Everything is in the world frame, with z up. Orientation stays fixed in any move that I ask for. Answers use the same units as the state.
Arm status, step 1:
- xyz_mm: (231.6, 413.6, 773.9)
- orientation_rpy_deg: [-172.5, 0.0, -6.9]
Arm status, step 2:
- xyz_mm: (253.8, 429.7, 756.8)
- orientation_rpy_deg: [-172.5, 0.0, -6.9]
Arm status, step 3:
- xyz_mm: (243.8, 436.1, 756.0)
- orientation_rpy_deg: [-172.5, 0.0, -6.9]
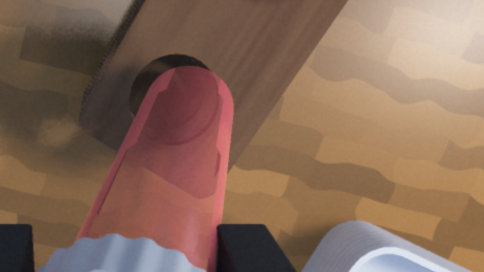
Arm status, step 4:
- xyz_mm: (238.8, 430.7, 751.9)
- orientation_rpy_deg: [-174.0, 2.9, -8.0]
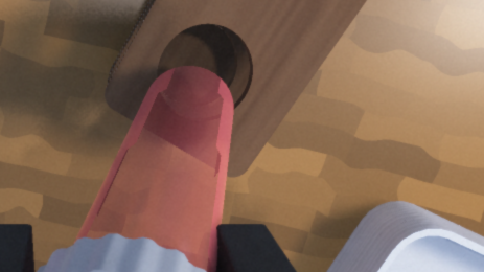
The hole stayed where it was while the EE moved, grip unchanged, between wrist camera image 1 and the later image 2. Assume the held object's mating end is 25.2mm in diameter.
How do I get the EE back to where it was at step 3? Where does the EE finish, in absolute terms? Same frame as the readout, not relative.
(243.8, 436.1, 756.0)
